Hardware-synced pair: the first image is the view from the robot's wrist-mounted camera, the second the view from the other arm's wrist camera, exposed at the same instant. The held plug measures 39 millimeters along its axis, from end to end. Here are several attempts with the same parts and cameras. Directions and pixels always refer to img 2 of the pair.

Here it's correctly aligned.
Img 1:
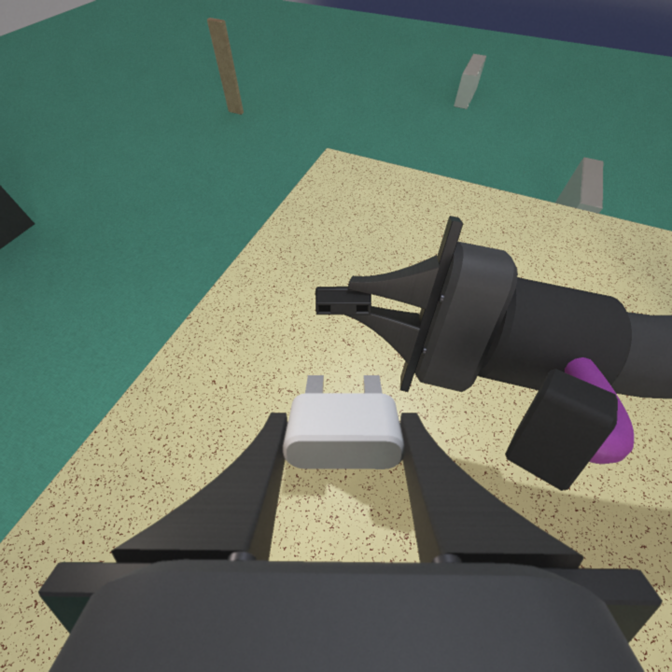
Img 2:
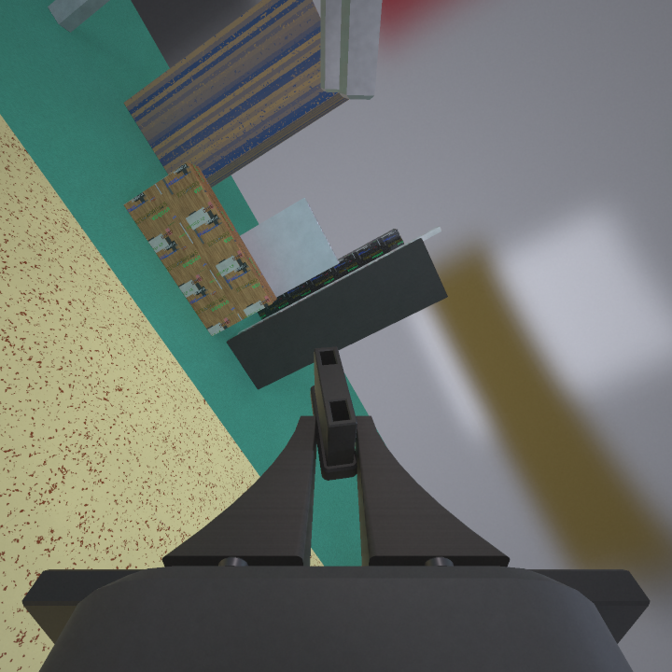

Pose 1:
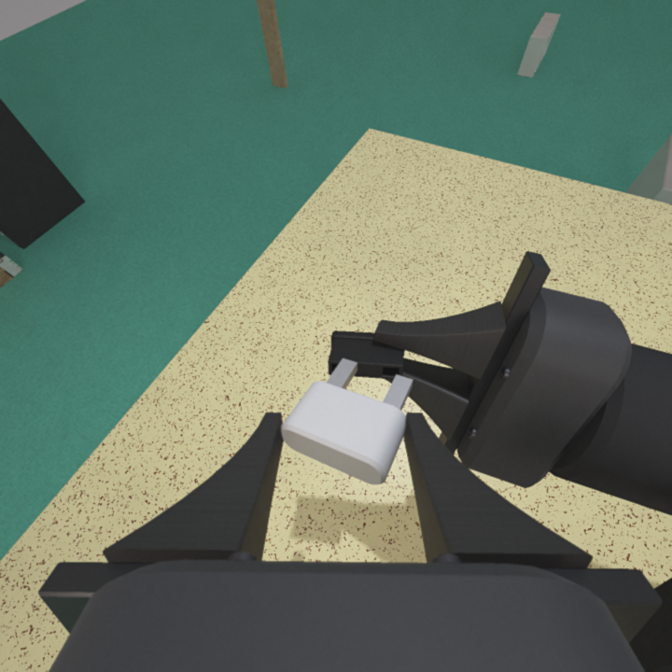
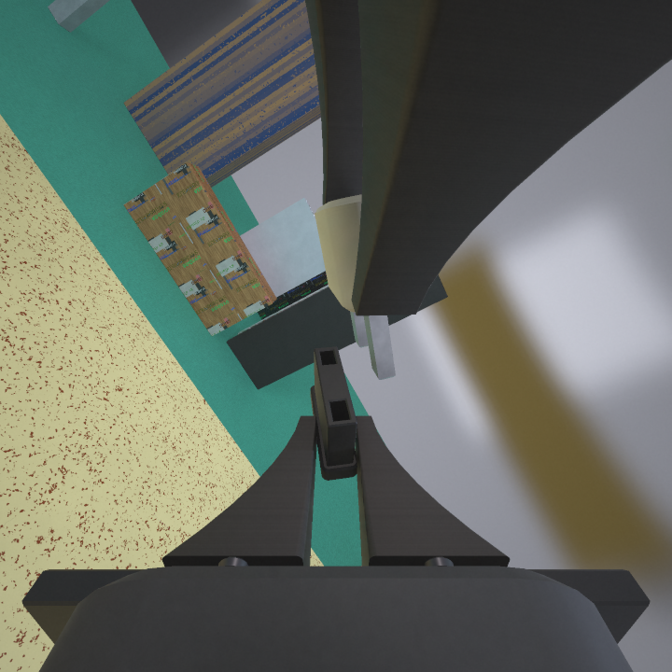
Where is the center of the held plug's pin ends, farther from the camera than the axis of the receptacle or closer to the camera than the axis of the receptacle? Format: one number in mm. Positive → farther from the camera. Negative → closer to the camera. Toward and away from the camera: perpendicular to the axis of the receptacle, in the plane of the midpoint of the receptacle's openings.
-2.5
